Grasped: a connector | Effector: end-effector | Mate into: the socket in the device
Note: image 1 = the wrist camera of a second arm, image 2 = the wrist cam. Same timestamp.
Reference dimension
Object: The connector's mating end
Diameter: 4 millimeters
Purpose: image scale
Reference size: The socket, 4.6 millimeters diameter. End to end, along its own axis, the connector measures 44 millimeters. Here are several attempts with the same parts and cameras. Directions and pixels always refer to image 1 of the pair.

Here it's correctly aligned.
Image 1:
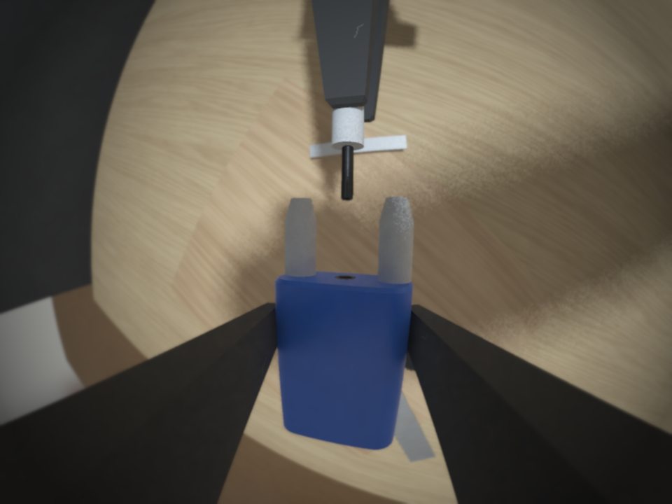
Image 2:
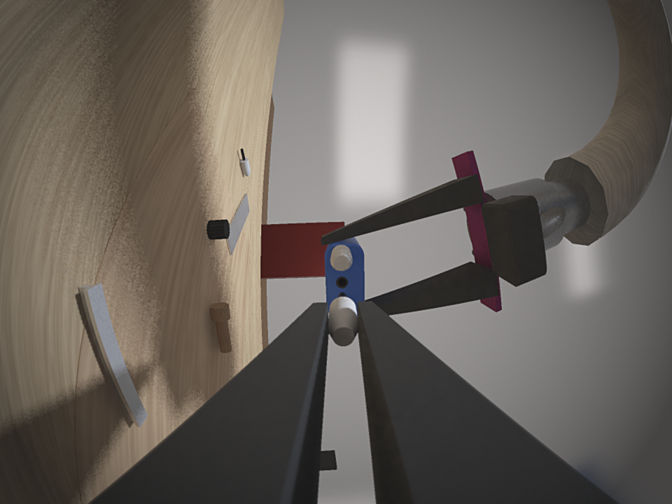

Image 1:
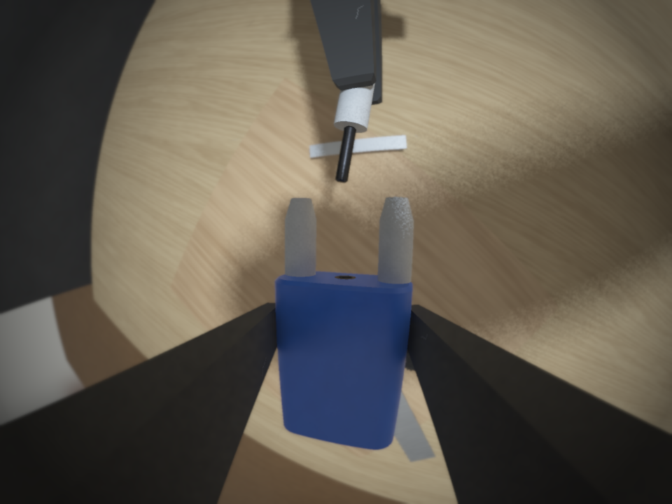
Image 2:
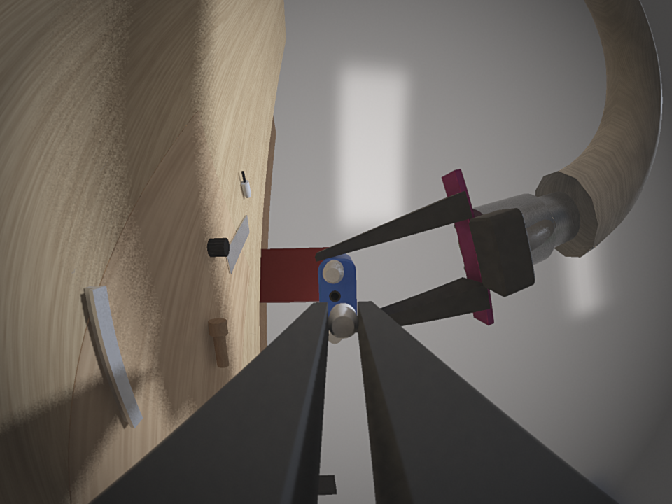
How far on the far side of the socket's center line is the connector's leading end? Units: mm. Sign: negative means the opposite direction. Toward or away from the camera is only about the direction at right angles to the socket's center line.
-4.0
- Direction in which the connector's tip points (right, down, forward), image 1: [-0.17, 0.98, 0.13]
